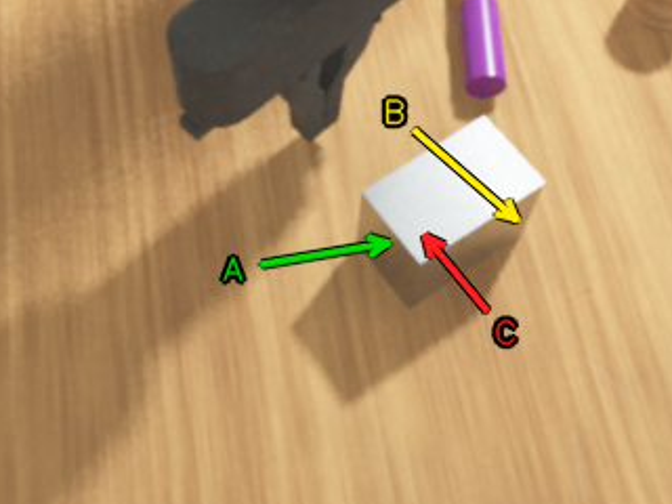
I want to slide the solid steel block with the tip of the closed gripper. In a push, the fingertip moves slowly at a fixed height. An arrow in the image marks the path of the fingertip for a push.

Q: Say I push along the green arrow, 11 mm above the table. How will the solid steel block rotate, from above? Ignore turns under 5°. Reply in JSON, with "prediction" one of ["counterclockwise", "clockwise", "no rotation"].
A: {"prediction": "no rotation"}
